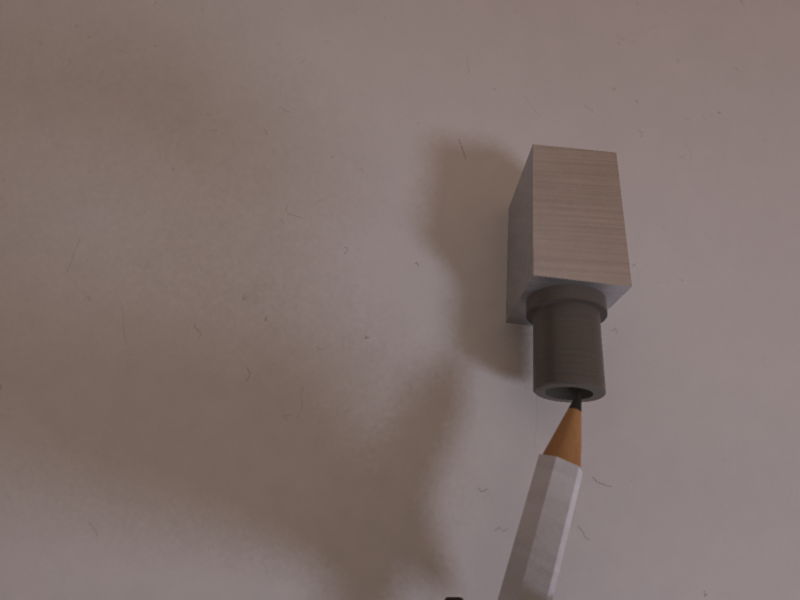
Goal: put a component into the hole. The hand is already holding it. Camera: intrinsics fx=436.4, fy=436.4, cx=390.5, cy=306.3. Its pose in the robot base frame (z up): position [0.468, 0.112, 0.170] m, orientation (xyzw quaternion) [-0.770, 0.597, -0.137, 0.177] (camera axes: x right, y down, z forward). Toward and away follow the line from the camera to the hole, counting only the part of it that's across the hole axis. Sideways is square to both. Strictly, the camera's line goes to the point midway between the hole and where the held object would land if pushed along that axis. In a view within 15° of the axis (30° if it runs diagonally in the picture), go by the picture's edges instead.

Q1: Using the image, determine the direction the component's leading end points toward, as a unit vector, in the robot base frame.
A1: [0.99, -0.17, 0.01]

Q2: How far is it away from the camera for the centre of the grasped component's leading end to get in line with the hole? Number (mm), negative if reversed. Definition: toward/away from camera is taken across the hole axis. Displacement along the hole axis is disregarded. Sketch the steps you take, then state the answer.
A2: Leading end at (579, 394), hole at (568, 393)
Gap along the axis ≈ 2.3 mm
Pushed straight in, it lands at (578, 385)
Its miss has a component of 8.4 px towards the camera
Scale that way ≈ 1.11 px/mm
Offset = 8.4 / 1.11 = 7.6 mm
=> 7.6

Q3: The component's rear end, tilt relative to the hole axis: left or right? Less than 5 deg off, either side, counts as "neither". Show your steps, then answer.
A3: Leading end at (579, 394)
30 mm back along its center line: (547, 512)
If it were straight, that would be at (585, 523)
The difference has a component of 37.4 px left
At about 4.76 px/mm, that's 37.4 / 4.76 = 7.9 mm
Its rear end leans asin(7.9 / 30) = 15° that way, so its leading end points right
=> left

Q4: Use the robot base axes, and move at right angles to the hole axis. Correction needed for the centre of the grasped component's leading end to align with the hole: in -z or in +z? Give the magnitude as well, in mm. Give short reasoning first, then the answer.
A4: Move right ≈ -2.5 mm, along [0.11, -0.93, 0.36]
Move away from the camera ≈ 7.5 mm, along [0.04, -0.36, -0.93]
z: -2.5 × 0.36 + 7.5 × -0.93 = -7.9 mm
=> -z, 7.9 mm

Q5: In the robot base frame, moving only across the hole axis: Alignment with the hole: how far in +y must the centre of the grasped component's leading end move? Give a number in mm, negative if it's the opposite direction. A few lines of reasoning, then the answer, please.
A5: Move right ≈ -2.5 mm, along [0.11, -0.93, 0.36]
Move away from the camera ≈ 7.5 mm, along [0.04, -0.36, -0.93]
y: -2.5 × -0.93 + 7.5 × -0.36 = -0.4 mm
=> -0.4
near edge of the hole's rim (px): (568, 386)
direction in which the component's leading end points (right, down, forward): [0.41, -0.83, 0.39]
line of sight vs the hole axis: 74 deg
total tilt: 16 deg
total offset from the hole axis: 7.9 mm
